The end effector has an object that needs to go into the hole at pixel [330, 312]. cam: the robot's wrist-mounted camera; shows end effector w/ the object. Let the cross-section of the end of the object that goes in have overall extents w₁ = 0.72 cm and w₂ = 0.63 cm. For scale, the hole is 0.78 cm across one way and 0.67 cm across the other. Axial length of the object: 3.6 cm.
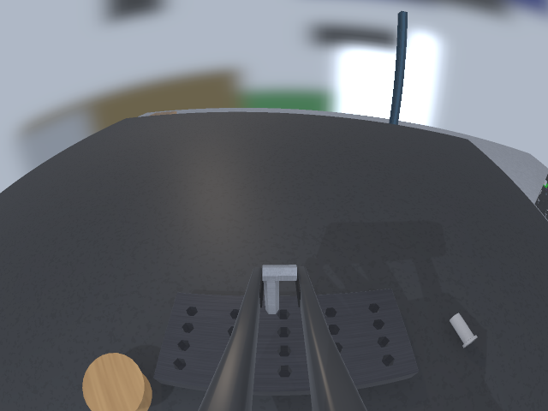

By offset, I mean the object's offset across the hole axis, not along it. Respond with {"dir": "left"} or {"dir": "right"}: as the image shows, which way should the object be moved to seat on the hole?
{"dir": "right"}

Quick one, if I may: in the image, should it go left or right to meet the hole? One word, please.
right

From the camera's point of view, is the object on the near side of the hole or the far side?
The near side.

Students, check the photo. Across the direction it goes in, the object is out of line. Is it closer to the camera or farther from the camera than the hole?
Closer

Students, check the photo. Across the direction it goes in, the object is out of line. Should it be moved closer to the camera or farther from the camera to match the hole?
Farther
